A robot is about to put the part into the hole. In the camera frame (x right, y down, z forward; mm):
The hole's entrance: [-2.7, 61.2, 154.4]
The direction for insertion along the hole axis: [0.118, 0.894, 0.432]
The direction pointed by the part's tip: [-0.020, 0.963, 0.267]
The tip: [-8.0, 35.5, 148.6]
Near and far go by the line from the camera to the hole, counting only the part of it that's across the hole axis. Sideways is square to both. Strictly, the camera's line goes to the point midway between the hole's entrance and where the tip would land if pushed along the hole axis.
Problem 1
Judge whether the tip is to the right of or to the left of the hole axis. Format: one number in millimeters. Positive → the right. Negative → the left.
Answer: -1.4
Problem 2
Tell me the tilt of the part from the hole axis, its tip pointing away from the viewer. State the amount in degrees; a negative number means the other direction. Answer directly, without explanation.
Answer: -9
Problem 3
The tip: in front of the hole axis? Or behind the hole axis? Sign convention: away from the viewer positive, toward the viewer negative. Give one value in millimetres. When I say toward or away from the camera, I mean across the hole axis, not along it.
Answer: 6.2
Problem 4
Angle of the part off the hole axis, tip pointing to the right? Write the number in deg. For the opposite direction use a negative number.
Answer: -9
